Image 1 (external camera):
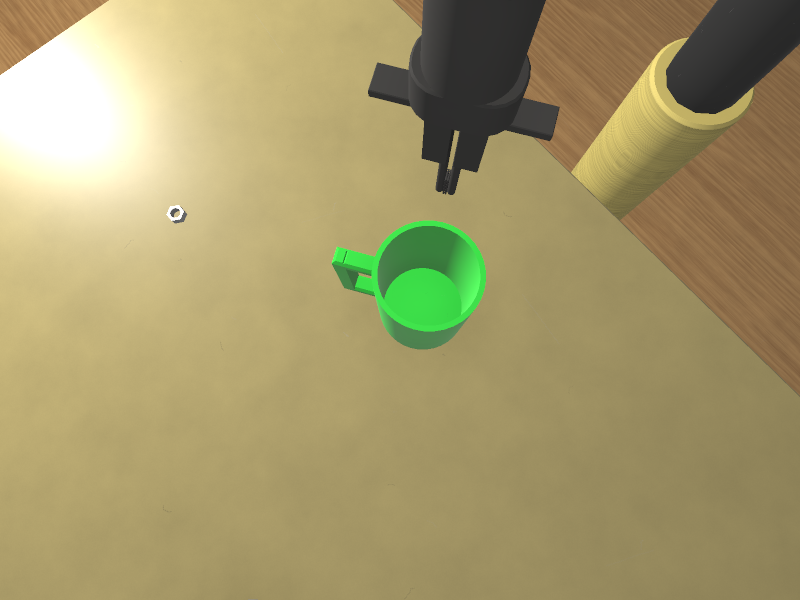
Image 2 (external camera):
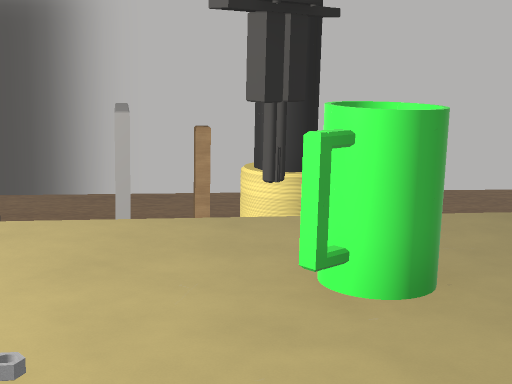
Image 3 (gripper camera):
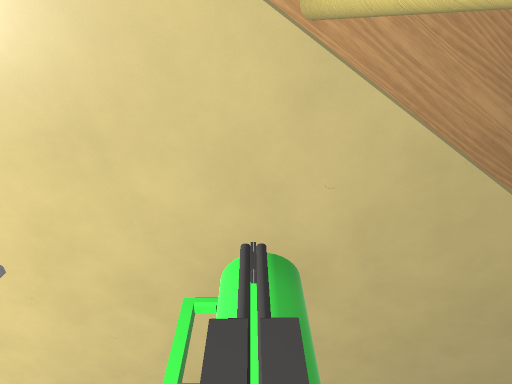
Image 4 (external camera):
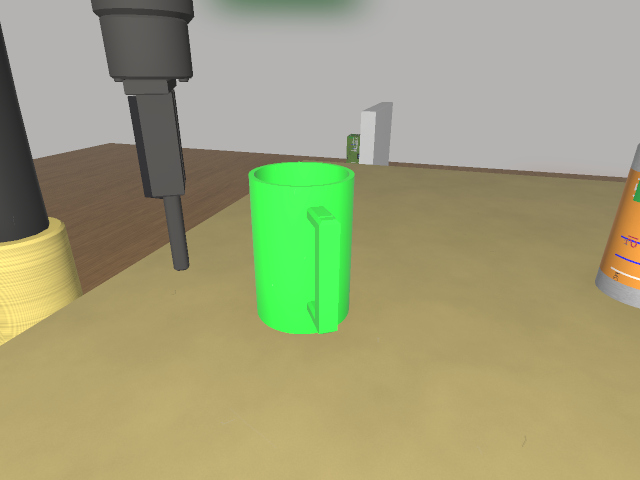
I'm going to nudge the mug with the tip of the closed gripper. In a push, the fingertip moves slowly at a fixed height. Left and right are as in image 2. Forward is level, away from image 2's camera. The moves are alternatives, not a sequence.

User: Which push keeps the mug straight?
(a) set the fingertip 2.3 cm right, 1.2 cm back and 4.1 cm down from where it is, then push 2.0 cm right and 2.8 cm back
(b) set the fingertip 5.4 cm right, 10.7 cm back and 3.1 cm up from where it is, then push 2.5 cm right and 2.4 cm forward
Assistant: (a)

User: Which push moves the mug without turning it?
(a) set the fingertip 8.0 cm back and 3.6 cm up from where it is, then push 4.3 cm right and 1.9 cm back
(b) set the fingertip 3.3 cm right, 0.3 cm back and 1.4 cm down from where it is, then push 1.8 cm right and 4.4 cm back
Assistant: (b)

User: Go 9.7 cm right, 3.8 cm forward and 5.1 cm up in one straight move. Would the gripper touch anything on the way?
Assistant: No.
